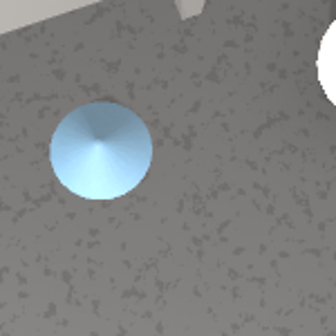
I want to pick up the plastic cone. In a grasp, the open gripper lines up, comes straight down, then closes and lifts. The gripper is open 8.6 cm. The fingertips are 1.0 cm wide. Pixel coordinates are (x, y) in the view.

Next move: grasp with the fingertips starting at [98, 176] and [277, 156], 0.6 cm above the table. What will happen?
A finger hits the plastic cone on the way in.
